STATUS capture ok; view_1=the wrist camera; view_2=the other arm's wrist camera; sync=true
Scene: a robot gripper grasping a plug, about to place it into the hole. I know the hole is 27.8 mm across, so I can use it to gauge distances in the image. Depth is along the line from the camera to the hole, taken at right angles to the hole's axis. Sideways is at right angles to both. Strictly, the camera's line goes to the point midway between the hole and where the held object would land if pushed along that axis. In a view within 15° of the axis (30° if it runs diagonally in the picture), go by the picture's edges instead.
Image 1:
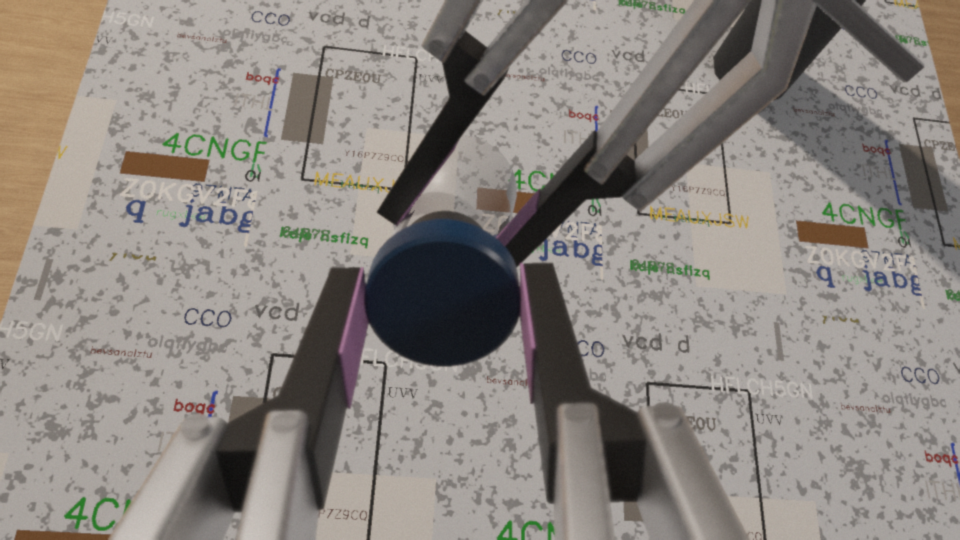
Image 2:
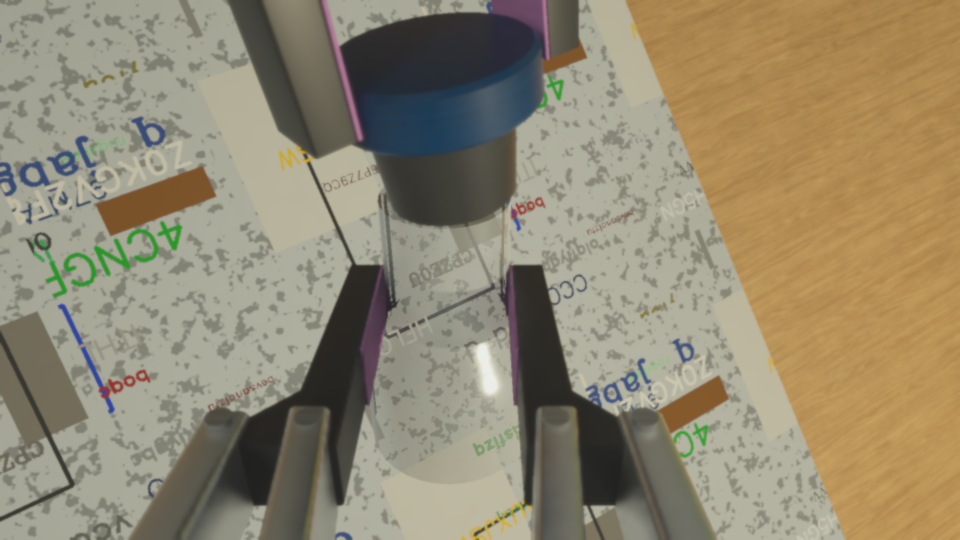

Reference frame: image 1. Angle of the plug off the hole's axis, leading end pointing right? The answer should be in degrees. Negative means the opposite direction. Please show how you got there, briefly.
Leading end at x=445, y=251
20 mm back along its center line: x=443, y=289
If it were straight, that would be at x=431, y=289
The difference has a component of 11.6 px right
At about 4.0 px/mm, that's 11.6 / 4.0 = 2.9 mm
Its rear end leans asin(2.9 / 20) = 8° that way, so its leading end points left
So: -8

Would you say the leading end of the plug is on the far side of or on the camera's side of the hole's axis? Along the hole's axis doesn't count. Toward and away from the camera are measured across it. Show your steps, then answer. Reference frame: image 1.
Image 1: leading end at x=445, y=251, hole at x=422, y=283
Image 2: leading end at x=452, y=189, hole at x=444, y=196
Let g be the gap along the axis, d the offset away from image 1's camera, and s the offset to the right in image 1
s ≈ 2.8 mm
In image 1 it looks -10.5 mm out along the axis: 0.56 g + 0.83 d - 0.01 s = -10.5
In image 2 it looks 1.2 mm out along the axis: 0.89 g + 0.44 d - 0.09 s = 1.2
Solving: g = 11.8 mm, d = -20.6 mm
So: camera's side

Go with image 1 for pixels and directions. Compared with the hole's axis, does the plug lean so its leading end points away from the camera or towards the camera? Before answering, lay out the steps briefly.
Leading end at x=445, y=251
20 mm back along its center line: x=443, y=289
If it were straight, that would be at x=431, y=289
The difference has a component of 3.7 px towards the camera
At about 3.3 px/mm, that's 3.7 / 3.3 = 1.1 mm
Its rear end leans asin(1.1 / 20) = 3° that way, so its leading end points away from the camera
So: away

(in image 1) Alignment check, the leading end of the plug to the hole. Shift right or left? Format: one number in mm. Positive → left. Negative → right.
2.8
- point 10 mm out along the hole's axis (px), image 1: x=415, y=301
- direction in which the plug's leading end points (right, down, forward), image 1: [-0.02, -0.51, 0.86]
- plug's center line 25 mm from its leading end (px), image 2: x=431, y=65
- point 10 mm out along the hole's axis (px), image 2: x=443, y=155
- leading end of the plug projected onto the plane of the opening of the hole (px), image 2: x=454, y=242
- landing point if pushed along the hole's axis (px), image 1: x=453, y=231

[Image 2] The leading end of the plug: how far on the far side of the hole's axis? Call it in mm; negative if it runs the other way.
-20.9

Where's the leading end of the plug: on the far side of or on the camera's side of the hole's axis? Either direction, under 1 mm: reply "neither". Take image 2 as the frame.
camera's side
